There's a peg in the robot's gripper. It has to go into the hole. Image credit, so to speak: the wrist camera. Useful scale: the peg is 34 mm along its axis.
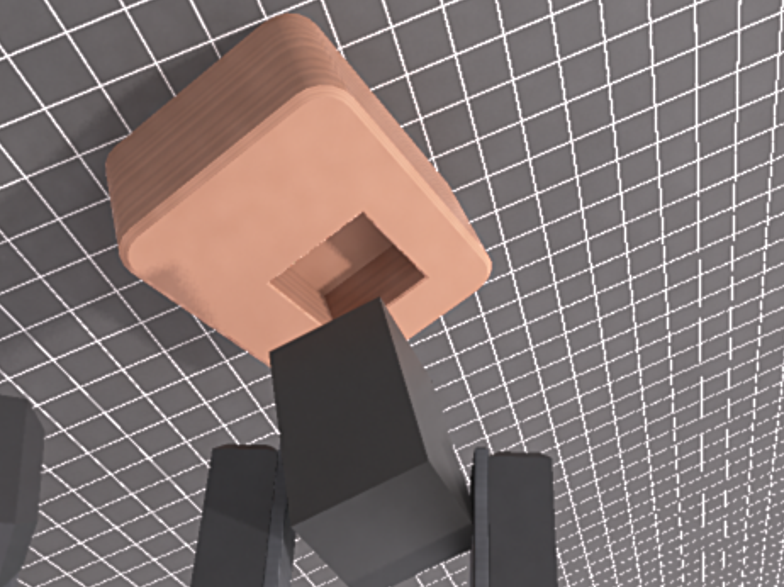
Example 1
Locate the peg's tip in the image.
(352, 365)
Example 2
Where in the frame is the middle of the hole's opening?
(350, 280)
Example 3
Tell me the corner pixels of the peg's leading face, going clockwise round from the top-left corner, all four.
(268, 351), (379, 296), (430, 378), (328, 428)
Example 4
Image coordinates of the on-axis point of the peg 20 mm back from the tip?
(374, 455)
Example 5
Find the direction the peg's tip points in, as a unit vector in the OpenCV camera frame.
[-0.25, -0.65, 0.72]
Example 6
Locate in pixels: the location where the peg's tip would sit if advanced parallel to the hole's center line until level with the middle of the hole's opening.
(308, 246)
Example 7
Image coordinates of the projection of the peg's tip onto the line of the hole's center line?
(397, 396)
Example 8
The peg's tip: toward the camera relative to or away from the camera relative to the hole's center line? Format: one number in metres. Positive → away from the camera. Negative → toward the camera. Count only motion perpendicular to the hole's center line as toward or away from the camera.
-0.0107
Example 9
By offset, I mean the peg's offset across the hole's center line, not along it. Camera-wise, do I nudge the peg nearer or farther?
farther
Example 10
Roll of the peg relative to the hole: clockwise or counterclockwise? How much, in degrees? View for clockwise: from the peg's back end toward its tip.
11° clockwise
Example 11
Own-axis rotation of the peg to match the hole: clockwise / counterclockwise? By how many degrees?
11° counterclockwise
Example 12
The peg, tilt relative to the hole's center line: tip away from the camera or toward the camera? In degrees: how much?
9° away
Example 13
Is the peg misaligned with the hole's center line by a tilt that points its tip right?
yes
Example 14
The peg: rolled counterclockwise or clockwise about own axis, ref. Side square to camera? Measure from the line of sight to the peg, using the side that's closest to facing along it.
counterclockwise
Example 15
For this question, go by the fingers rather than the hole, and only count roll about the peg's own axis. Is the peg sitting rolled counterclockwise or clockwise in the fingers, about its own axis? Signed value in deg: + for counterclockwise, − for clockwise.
26
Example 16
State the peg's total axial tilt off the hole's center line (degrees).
10
